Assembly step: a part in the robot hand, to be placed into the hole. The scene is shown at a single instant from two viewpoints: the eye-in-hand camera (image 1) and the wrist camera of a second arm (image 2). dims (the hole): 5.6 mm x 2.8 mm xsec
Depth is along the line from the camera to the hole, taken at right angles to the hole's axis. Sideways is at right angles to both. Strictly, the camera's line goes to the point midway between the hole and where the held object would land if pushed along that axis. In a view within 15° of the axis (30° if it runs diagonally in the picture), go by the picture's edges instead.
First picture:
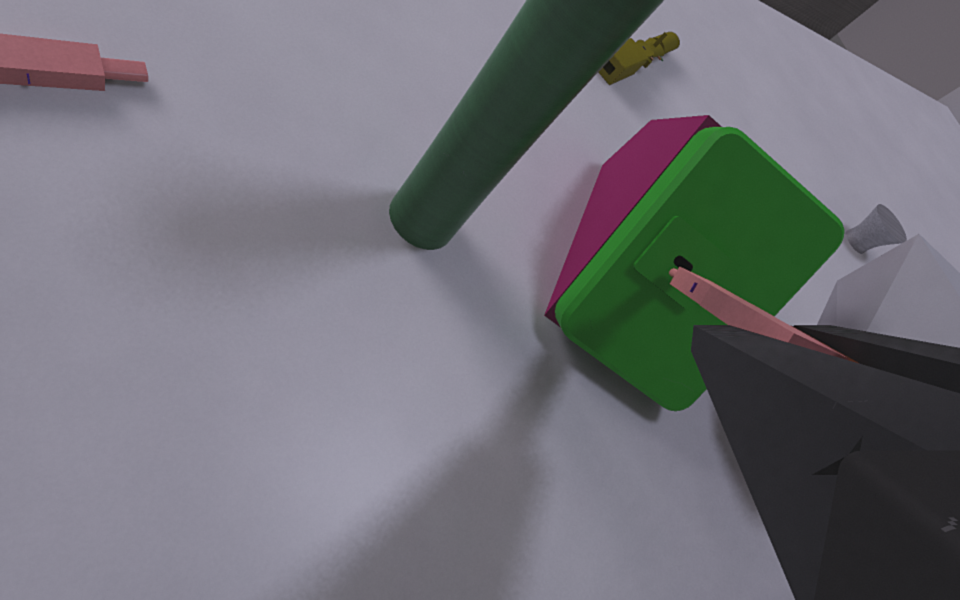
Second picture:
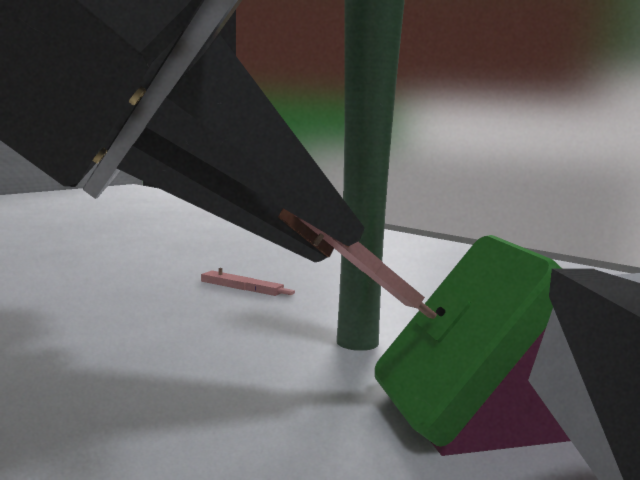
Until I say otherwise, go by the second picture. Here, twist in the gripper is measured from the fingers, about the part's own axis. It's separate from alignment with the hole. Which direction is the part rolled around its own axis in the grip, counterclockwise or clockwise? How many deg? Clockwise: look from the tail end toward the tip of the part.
Clockwise, 24°
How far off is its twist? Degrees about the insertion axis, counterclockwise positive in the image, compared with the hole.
+13
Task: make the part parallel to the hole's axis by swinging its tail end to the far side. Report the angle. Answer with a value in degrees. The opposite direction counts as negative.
-2
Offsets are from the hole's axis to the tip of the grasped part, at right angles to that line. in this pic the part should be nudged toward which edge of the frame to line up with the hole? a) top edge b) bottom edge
a
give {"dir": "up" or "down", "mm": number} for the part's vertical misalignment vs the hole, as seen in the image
{"dir": "down", "mm": 2.8}
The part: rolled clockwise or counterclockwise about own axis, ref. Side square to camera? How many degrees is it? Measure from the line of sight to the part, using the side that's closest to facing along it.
Hard to tell from this view: probably between 10° clockwise and 20° counterclockwise. I'd look again from closer, or from another side.
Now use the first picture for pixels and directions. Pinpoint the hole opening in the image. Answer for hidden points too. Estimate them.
(683, 264)
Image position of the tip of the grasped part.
(678, 274)
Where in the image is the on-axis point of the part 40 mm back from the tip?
(755, 323)
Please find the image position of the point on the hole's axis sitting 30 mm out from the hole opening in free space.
(742, 298)
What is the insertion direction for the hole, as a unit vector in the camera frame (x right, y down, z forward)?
[-0.03, -0.28, 0.96]
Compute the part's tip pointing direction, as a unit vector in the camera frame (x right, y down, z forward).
[0.00, -0.26, 0.97]
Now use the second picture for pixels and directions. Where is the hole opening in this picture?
(440, 311)
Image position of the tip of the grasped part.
(432, 315)
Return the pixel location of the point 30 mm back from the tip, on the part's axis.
(367, 262)
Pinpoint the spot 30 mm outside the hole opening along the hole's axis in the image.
(377, 259)
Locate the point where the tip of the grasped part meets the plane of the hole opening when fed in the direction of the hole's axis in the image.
(435, 318)
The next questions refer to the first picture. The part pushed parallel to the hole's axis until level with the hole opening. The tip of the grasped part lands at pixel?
(675, 273)
